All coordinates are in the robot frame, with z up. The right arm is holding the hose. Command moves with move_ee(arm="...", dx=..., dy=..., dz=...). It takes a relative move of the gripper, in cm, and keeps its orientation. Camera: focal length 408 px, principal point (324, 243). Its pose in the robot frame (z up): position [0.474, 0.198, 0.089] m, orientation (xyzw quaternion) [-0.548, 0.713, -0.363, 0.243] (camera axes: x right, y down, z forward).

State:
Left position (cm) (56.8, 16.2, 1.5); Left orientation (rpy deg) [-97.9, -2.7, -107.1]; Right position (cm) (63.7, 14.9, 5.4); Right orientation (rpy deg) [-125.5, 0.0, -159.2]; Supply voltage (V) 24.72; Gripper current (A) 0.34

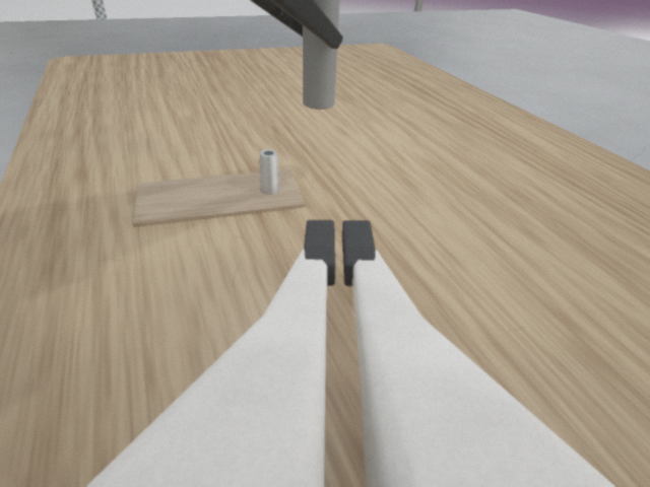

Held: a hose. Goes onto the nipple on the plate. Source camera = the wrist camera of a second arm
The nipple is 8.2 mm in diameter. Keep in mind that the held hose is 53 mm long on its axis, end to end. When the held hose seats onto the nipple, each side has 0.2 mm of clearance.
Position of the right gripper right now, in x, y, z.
(63.7, 14.9, 5.4)
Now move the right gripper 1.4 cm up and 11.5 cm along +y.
move_ee(arm="right", dx=0.0, dy=11.5, dz=1.4)
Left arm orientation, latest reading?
[-97.9, -2.7, -107.1]
